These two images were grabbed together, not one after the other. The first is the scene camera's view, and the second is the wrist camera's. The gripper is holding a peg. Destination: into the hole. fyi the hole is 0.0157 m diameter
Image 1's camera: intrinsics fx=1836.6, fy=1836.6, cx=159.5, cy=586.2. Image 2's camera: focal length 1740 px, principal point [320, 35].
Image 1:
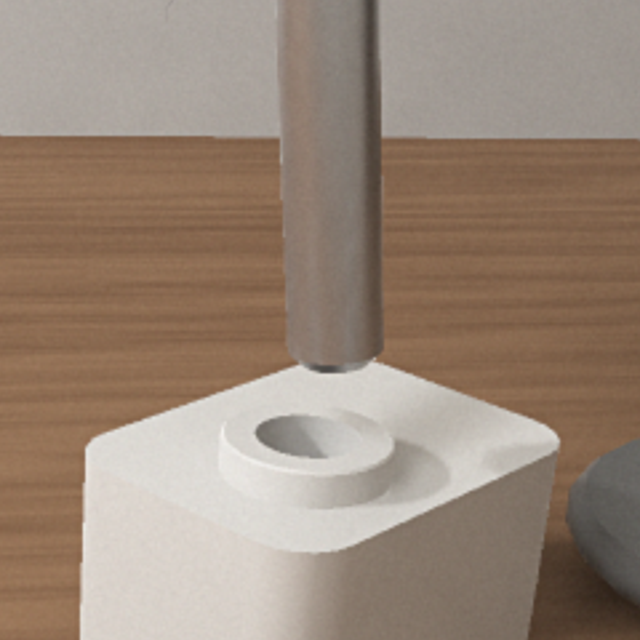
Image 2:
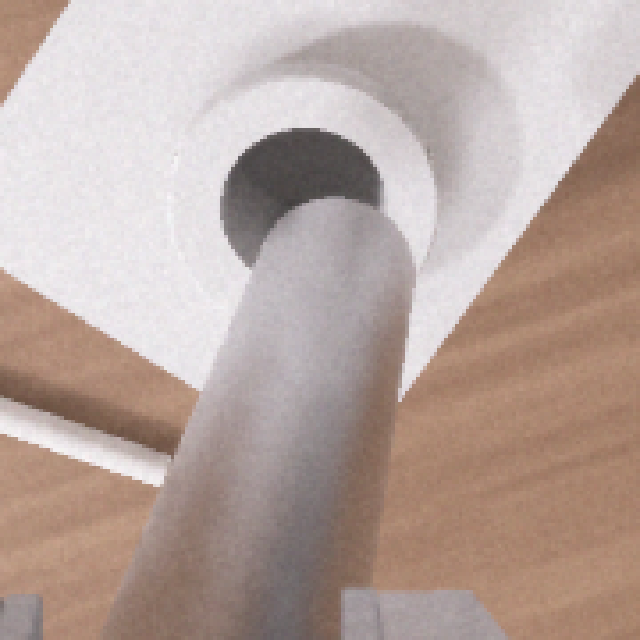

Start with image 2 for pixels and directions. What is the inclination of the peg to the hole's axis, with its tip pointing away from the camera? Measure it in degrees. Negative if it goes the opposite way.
1
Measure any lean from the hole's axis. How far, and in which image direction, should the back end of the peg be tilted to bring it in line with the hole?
7° to the right
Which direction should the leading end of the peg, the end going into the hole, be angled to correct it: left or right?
left
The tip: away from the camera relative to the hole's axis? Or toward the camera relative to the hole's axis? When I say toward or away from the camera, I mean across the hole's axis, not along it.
away
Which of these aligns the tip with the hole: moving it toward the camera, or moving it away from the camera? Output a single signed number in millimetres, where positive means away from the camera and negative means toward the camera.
-1.3
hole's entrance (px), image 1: [308, 436]
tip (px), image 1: [335, 361]
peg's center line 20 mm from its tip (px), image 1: [332, 224]
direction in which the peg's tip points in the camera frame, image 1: [0.07, 0.89, 0.45]
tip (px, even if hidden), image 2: [338, 265]
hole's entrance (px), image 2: [303, 208]
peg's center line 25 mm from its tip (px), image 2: [307, 381]
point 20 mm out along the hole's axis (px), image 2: [305, 283]
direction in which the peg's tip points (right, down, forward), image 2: [0.10, -0.21, 0.97]
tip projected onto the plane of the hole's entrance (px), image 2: [335, 220]
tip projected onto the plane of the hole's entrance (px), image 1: [327, 441]
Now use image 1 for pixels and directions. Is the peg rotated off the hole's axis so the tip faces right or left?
right
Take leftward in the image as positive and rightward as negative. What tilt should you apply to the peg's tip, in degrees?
7°
